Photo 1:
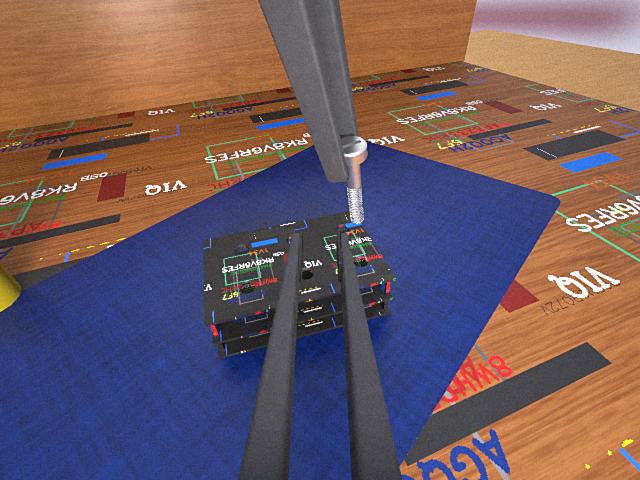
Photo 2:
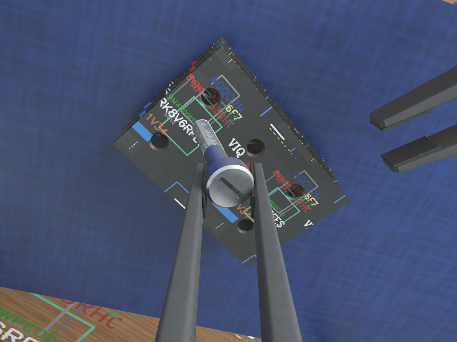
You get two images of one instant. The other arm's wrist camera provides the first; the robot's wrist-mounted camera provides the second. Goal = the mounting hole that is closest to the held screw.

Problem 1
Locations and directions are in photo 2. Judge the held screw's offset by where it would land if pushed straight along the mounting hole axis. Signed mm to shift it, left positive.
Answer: -3 mm
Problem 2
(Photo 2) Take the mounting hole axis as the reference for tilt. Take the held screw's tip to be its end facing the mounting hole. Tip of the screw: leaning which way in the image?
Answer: Left
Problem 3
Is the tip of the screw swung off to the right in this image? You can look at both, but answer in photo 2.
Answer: No.
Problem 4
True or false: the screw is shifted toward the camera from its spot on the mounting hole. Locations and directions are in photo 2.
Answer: False
